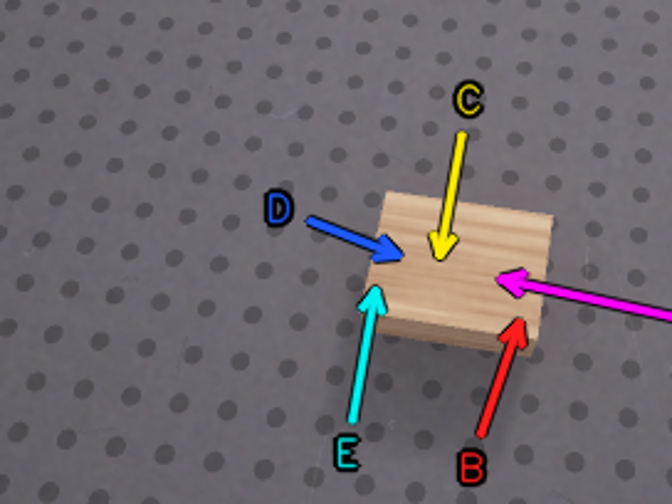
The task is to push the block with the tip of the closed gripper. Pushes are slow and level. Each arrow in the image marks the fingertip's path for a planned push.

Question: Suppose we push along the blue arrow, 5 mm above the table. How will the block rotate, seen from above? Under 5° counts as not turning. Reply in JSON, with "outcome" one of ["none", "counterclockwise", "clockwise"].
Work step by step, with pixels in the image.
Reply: The push goes from [310, 220] to [397, 255].
In the image, it goes mostly right.
The center of mass is at [459, 274]. Projected to the push's height, it's at [459, 279].
The push's line passes through the center of mass.
Pushing right, through the center of mass, slides it with almost no turn.
Answer: {"outcome": "none"}
